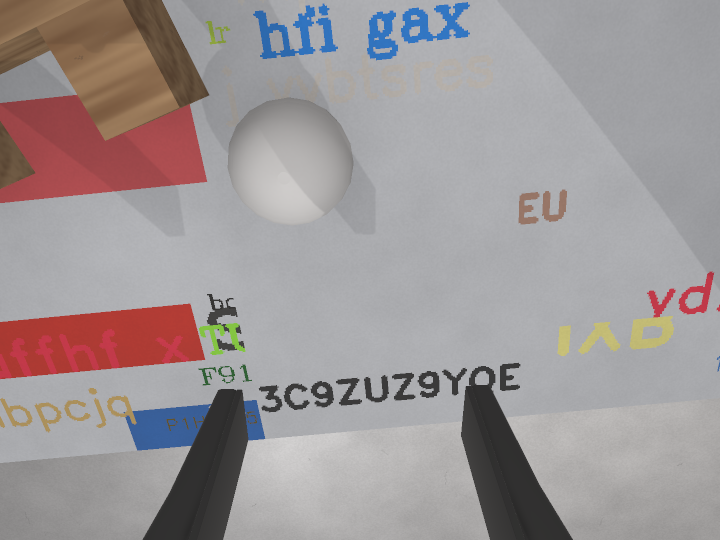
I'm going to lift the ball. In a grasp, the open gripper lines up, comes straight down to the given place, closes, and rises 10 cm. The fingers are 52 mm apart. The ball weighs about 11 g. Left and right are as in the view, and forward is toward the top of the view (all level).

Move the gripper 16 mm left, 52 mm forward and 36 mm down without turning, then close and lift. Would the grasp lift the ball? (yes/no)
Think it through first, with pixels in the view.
Open fingertips: (190, 165) and (390, 163)
Their height above the table: 19 mm
Way in: clear.
The fingers overlap it by 14 mm from their tips.
Width at the pads: 32 mm
Once gripped, the pads press on it about 10° from head-on.
Weight: about 11 g
Center of mass: (291, 162), 0 mm horizontally from the middle of where it's gripped
The pads can hold that.
Answer: yes

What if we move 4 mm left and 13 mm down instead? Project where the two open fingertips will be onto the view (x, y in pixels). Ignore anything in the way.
(240, 381) and (438, 378)

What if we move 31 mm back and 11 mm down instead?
(263, 475) and (446, 471)
